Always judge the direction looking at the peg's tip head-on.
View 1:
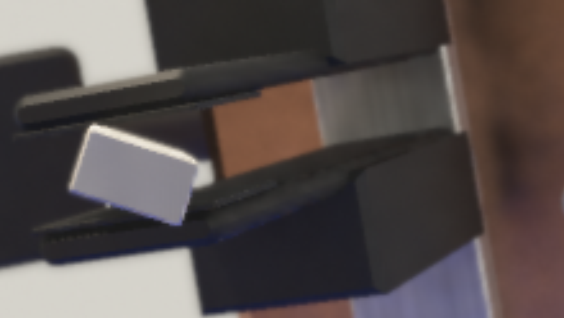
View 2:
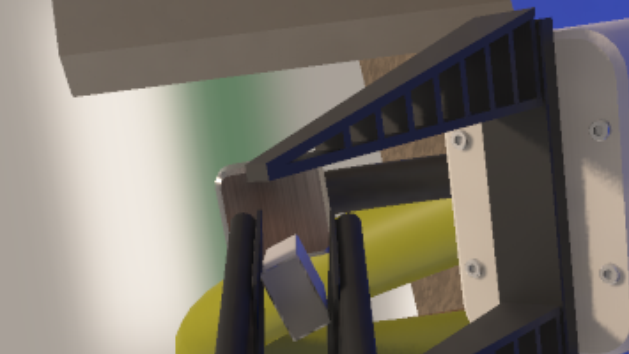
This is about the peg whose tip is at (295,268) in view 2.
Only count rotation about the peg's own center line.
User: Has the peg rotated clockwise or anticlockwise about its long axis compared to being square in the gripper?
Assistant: clockwise
